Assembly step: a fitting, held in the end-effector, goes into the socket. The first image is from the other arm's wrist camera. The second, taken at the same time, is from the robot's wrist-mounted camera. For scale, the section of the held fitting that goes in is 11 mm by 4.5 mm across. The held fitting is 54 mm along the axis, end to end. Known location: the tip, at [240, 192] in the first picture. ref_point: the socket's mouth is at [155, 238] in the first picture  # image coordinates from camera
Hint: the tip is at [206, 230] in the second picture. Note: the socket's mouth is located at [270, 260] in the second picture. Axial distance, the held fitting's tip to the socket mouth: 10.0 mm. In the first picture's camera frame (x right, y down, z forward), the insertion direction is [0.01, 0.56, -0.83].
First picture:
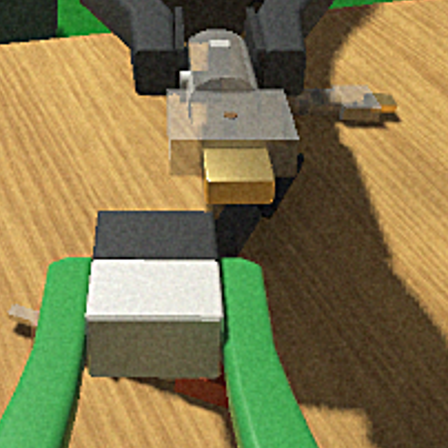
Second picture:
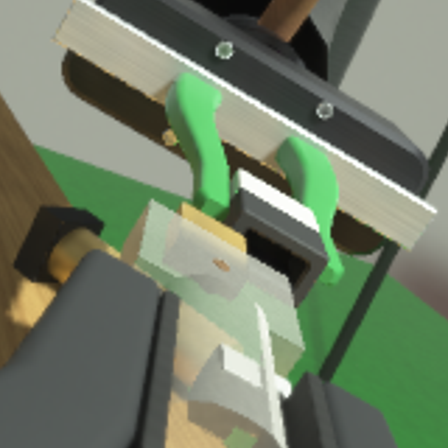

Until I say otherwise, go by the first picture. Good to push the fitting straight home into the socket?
No. Shift the fitting 13.5 mm to the left and 0.8 mm away from the viewer. Then push it straight in.
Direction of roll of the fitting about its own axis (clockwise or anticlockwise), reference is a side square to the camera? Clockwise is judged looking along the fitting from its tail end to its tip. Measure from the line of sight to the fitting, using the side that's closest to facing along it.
Anticlockwise
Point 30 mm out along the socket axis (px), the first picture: [156, 141]
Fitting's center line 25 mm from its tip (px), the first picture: [227, 120]
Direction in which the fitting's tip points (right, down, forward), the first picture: [0.02, 0.55, -0.83]
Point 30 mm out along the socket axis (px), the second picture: [286, 351]
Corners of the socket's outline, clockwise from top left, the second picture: [248, 229], [309, 264], [292, 290], [231, 255]
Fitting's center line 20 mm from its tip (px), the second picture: [206, 289]
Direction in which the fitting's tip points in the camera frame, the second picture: [-0.01, -0.20, 0.98]
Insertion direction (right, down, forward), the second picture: [0.00, -0.19, 0.98]
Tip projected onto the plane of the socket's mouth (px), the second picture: [207, 209]
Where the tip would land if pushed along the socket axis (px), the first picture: [245, 228]
